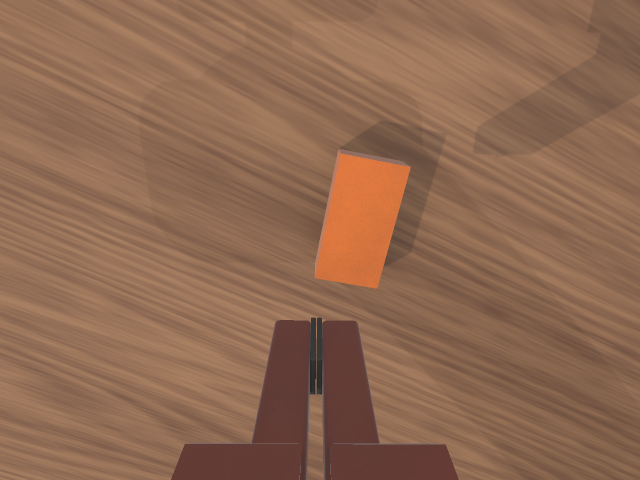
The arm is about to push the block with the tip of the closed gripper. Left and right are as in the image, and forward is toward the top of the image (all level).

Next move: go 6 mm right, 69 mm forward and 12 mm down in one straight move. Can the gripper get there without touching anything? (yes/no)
yes
